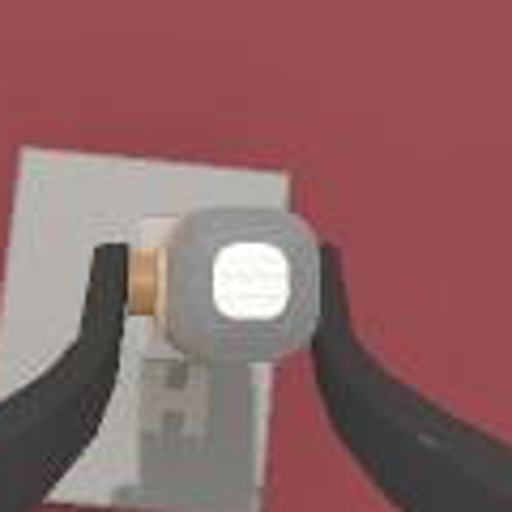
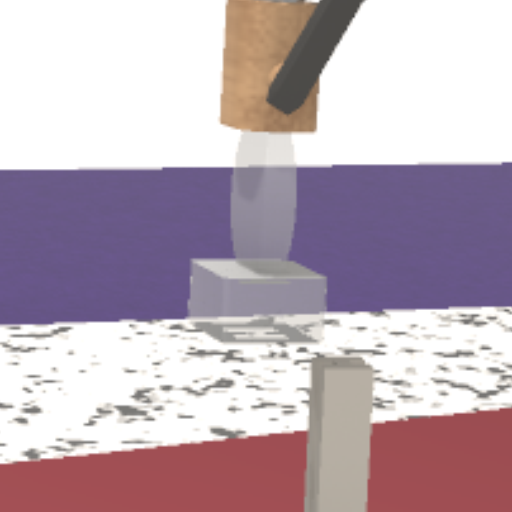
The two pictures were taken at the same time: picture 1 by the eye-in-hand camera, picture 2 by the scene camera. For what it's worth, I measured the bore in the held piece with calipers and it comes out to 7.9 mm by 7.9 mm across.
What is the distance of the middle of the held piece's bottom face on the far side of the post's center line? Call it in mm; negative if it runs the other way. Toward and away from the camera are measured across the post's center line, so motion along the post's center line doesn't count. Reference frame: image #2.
-1
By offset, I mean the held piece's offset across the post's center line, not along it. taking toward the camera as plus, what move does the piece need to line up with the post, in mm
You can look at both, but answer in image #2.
-1 mm
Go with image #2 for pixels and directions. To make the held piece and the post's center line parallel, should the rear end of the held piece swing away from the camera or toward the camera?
toward
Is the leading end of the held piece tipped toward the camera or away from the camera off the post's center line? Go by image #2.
toward
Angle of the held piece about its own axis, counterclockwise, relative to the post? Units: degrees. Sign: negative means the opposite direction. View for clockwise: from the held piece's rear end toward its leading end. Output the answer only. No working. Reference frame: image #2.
5.6
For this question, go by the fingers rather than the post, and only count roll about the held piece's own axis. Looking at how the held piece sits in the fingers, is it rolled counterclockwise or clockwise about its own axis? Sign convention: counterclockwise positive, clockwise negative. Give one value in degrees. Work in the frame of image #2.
-0.1
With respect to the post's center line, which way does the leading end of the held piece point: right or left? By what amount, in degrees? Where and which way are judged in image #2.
left, 1.3°
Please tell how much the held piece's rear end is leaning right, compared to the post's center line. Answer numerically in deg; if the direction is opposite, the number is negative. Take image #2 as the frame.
1.3
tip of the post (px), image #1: (174, 400)
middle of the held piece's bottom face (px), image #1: (206, 288)
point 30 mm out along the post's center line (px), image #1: (173, 409)
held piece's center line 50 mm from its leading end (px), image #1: (237, 283)
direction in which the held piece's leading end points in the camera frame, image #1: [-0.06, 0.18, 0.98]
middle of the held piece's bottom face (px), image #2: (254, 332)
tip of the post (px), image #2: (342, 362)
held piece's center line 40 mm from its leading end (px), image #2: (272, 51)
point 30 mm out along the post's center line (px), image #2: (353, 156)
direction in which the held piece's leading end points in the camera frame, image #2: [-0.07, 0.95, 0.31]
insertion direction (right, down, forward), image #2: [-0.04, 0.94, 0.35]
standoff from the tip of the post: 4 mm
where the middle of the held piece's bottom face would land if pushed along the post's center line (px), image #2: (253, 360)
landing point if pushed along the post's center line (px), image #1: (205, 289)
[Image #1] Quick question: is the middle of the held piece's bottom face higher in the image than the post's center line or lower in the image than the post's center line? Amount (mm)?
higher, 13 mm
